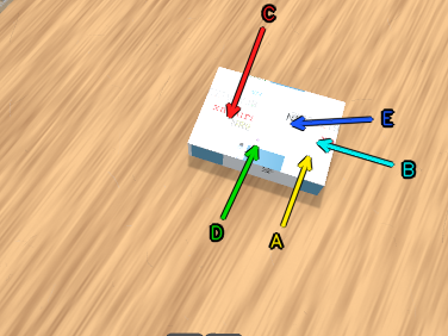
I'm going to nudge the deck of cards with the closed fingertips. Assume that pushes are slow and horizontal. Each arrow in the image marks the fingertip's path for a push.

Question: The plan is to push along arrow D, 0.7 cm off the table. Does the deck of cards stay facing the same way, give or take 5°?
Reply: Yes.

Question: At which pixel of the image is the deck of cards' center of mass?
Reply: [266, 128]

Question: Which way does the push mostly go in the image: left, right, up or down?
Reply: up

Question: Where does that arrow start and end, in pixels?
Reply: From [223, 217] to [255, 147]
